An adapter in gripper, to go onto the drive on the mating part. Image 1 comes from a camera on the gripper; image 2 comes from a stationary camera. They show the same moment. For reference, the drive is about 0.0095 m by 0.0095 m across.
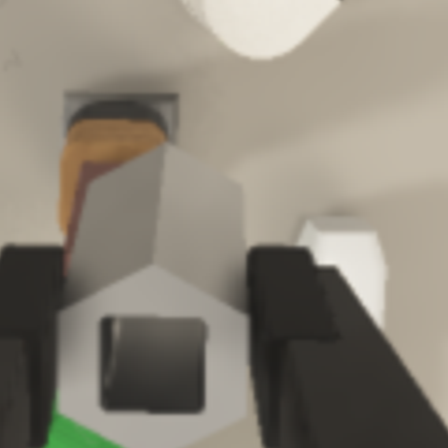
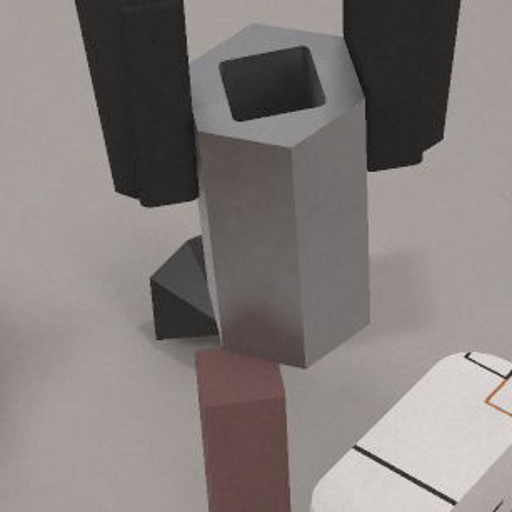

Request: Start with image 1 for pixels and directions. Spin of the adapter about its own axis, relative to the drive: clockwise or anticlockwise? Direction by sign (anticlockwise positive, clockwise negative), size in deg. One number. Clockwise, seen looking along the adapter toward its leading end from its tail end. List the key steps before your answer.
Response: Across its leading end, its midline runs from [89, 223] to [242, 226]
Matched to the drive, that would run from [89, 220] to [242, 228]
So it's rolled about 2° anticlockwise
Answer: 2

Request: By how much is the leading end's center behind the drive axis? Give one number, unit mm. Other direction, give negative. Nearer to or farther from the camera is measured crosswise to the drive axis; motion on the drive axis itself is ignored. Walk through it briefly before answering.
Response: Image 1: leading end at [165, 224], drive at [100, 293]
Image 2: leading end at [288, 307], drive at [239, 373]
Let g be the gap along the axis, d the offset away from image 1's camera, and s the offset to the right in image 1
s ≈ 7.1 mm
In image 1 it looks -8.6 mm out along the axis: 0.31 g + 0.95 d - 0.06 s = -8.6
In image 2 it looks 7.5 mm out along the axis: 0.71 g - 0.7 d + 0.06 s = 7.5
Solving: g = 1.1 mm, d = -9.0 mm
Answer: -9.0

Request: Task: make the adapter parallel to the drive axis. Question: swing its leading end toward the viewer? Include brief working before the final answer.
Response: If it were straight, the adapter would be seen about 15° from end-on
It's seen about 21° from end-on
Its tail end leans 21 - 15 = 6° away from the viewer, so its leading end points toward the viewer
Answer: no

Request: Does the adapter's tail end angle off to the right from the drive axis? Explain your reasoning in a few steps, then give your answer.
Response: Leading end at [165, 224]
30 mm back along its center line: [155, 336]
If it were straight, that would be at [167, 308]
The difference has a component of 10.1 px to the left
At about 10.38 px/mm, that's 10.1 / 10.38 = 1.0 mm
Its tail end leans asin(1.0 / 30) = 2° that way, so its leading end points to the right
Answer: no
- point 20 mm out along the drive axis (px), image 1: [93, 353]
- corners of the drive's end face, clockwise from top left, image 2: [193, 350], [273, 340], [286, 396], [204, 407]
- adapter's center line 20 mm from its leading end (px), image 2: [279, 190]
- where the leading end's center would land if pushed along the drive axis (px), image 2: [288, 314]
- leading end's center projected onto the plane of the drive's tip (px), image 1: [165, 222]

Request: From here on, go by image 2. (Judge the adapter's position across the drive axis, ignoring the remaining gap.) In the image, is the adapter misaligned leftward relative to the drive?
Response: No

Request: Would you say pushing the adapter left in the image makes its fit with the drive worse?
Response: No
